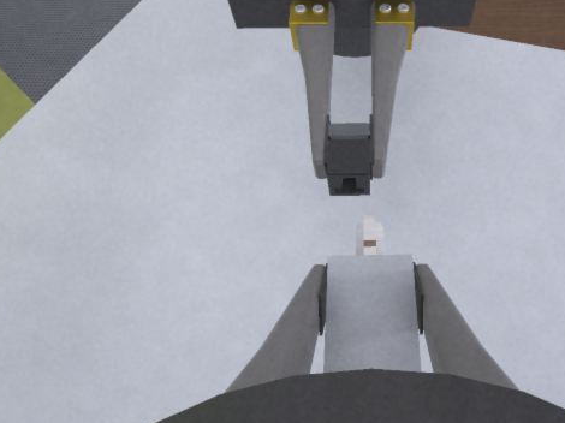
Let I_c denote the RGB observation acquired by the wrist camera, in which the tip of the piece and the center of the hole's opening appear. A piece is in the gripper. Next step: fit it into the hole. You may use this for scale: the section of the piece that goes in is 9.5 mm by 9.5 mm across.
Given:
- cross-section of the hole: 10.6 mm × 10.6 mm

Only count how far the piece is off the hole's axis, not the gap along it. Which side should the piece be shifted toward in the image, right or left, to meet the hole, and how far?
Left, 7.1 mm

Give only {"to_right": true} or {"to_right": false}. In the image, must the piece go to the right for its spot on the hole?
{"to_right": false}

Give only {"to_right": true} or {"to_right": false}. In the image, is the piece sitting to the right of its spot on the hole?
{"to_right": true}
